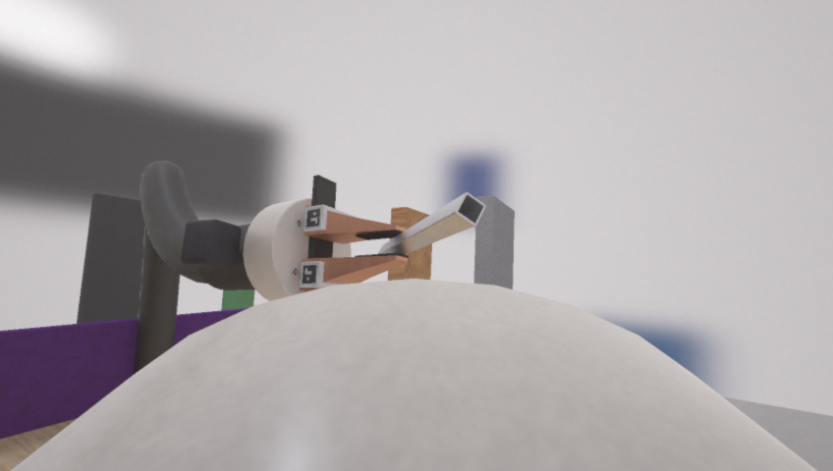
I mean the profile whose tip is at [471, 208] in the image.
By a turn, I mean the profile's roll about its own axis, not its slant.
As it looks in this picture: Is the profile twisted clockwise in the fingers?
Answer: yes
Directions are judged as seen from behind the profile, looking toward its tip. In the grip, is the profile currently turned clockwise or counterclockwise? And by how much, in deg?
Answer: 29° counterclockwise
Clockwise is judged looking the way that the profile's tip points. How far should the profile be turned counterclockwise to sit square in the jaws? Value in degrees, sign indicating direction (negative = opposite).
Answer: -29
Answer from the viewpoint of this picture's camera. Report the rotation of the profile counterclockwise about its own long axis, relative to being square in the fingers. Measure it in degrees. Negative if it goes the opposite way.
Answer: -29
